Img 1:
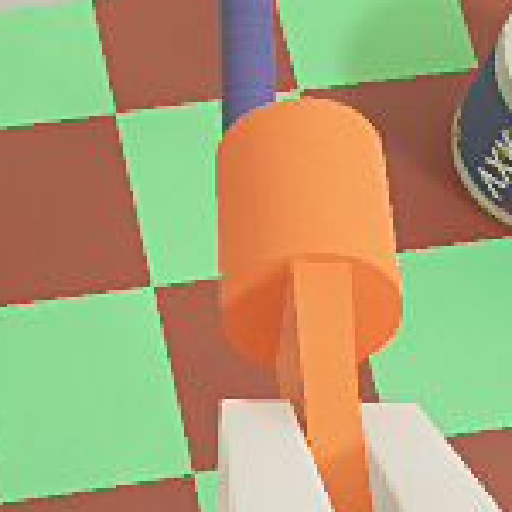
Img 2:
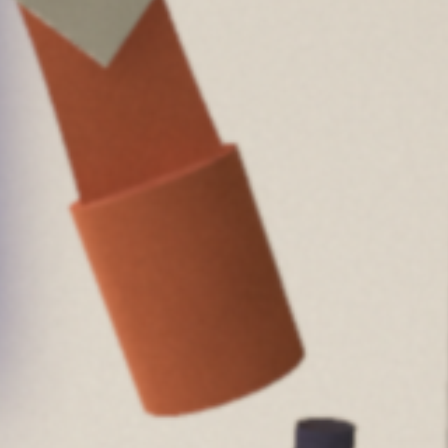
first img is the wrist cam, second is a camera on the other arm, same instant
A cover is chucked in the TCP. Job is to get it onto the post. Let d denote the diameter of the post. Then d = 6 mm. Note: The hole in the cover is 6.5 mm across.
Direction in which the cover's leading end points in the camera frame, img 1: [0.03, -0.73, 0.68]
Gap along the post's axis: 3.2 mm
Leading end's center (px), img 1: [297, 158]
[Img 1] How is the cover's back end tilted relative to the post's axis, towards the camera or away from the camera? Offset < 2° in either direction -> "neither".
Towards
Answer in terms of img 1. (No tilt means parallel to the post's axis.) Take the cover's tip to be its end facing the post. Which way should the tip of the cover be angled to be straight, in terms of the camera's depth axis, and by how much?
Toward the camera, 21°
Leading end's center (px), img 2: [224, 382]
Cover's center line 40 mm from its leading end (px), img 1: [326, 471]
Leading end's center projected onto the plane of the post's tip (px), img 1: [296, 130]
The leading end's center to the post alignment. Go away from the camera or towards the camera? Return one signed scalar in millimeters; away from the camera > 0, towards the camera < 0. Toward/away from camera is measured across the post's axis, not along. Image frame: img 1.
9.3
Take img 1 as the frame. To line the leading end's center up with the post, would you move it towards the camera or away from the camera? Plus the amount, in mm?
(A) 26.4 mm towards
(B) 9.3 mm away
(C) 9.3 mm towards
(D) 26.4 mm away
B
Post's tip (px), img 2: [325, 424]
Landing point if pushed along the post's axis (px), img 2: [222, 413]
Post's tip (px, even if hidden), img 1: [249, 169]
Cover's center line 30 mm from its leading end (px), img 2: [121, 88]
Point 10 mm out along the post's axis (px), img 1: [252, 255]
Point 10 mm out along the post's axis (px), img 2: [332, 323]
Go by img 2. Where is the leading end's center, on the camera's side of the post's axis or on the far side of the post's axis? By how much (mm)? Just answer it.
Far side, 2.7 mm
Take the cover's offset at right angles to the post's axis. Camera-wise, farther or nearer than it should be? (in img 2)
Farther
